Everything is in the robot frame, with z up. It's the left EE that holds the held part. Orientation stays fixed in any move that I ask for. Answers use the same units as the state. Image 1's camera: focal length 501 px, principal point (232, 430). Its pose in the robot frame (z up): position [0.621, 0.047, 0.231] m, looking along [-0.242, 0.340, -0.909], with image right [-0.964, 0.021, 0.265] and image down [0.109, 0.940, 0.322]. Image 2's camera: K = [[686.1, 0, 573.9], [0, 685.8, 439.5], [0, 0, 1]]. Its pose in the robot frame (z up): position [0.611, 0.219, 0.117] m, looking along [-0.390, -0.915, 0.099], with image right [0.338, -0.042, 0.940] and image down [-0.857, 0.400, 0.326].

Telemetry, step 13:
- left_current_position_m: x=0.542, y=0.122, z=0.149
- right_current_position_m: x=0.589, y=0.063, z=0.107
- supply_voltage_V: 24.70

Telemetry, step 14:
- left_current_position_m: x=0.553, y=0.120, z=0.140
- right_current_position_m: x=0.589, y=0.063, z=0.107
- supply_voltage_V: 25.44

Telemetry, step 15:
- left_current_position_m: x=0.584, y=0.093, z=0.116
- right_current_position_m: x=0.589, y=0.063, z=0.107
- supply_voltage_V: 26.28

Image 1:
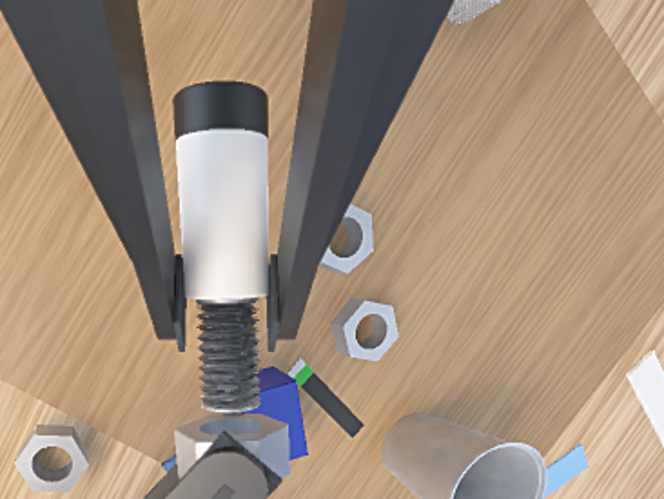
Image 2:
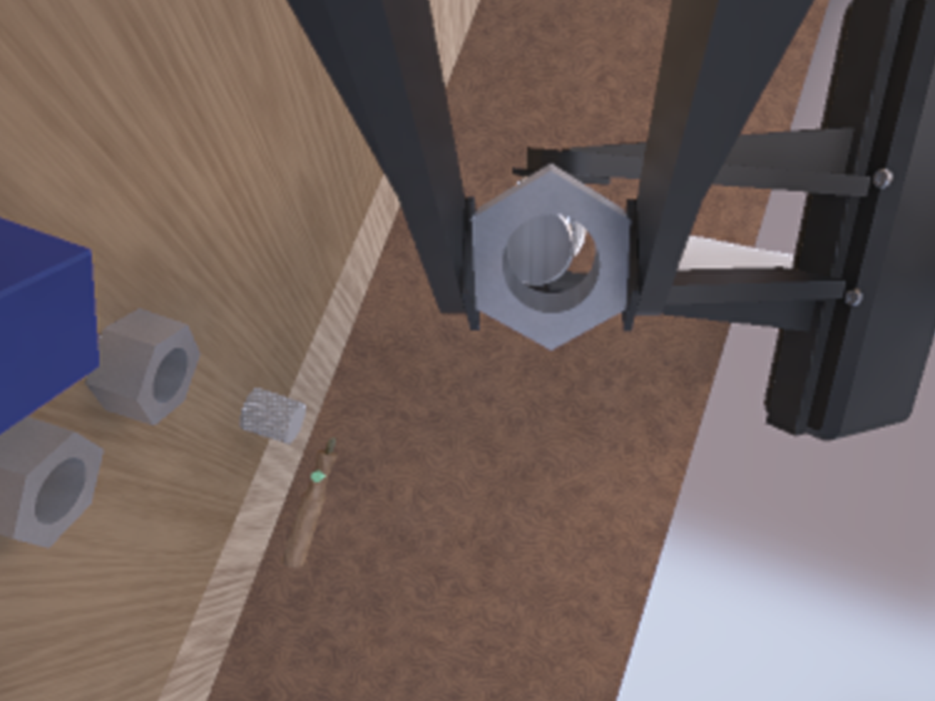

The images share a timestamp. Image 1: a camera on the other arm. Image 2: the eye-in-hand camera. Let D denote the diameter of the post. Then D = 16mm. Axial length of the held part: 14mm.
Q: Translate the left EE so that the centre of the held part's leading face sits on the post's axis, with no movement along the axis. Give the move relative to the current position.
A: x=-0.001, y=0.000, z=-0.003
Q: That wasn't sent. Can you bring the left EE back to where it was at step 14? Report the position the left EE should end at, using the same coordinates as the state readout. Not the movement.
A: x=0.553, y=0.120, z=0.140
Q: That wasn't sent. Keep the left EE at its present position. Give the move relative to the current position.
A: x=0.000, y=0.000, z=0.000
